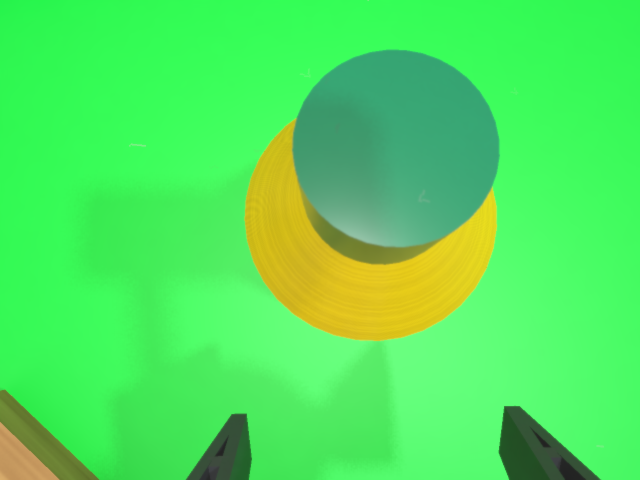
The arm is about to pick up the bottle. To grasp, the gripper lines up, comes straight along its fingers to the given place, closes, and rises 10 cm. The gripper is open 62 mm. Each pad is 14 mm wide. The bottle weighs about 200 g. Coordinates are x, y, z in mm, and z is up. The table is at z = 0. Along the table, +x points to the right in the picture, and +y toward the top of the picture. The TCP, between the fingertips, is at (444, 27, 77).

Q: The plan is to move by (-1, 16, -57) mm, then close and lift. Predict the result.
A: The fingers miss it, and close on air.

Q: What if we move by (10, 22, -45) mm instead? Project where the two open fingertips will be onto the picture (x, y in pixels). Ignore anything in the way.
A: (300, 337) and (479, 331)

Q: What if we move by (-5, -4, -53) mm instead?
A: (261, 411) and (435, 406)
